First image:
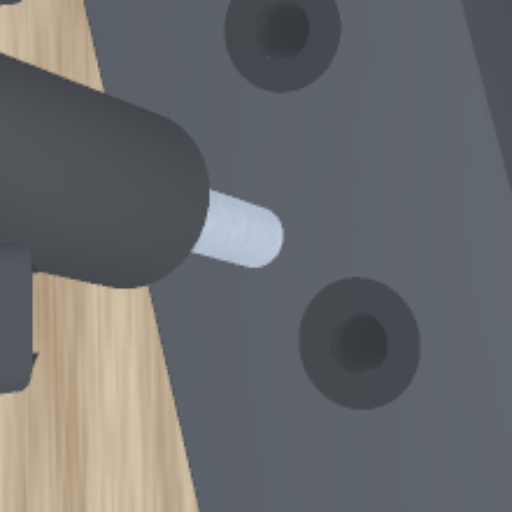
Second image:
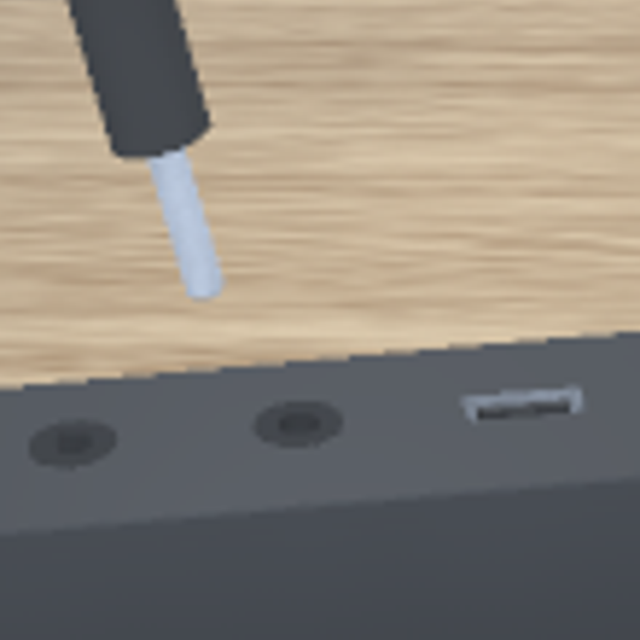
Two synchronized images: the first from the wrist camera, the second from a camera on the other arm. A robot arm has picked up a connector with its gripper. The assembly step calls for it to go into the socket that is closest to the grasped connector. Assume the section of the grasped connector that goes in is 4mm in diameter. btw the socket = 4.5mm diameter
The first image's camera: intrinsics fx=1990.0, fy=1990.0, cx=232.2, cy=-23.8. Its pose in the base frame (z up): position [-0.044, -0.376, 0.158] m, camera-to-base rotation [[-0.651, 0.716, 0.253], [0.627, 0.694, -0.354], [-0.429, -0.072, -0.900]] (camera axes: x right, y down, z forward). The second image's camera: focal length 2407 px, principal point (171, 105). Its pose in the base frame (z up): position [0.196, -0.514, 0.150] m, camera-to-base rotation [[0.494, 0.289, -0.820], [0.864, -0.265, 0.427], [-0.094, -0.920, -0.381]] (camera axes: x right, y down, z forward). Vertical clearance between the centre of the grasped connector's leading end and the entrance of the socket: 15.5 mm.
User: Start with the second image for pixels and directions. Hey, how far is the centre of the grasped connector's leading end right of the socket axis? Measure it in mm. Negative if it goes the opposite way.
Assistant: -8.2
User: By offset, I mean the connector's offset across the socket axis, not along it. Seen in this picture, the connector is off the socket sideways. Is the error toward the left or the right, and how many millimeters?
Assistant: Toward the left, 8.2 mm
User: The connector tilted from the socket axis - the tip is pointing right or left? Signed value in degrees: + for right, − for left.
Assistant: 10
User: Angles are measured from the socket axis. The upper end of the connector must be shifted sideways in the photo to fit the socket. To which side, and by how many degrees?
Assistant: Right, 10°
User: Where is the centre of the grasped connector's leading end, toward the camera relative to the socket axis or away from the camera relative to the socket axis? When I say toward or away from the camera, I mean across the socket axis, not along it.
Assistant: away
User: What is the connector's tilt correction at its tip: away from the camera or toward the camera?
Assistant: The tip needs 2° away from the camera.
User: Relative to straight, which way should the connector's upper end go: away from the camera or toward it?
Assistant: Its upper end should go toward the camera.
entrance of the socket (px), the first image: (358, 343)
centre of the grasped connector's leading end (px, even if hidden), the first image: (259, 238)
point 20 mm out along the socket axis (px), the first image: (241, 372)
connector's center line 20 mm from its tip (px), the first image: (112, 194)
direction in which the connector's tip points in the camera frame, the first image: [0.43, 0.24, 0.87]
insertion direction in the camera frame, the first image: [0.43, 0.07, 0.90]
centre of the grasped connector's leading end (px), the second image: (207, 293)
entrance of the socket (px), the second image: (298, 423)
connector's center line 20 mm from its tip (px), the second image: (156, 118)
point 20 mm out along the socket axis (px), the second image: (283, 252)
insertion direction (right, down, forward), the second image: [0.09, 0.92, 0.38]
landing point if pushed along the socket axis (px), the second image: (220, 424)
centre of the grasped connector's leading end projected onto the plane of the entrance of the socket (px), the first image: (347, 228)
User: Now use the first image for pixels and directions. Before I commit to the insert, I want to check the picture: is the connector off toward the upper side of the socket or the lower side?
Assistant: It's off toward the upper side in the picture.
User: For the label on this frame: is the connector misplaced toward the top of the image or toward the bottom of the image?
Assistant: Top
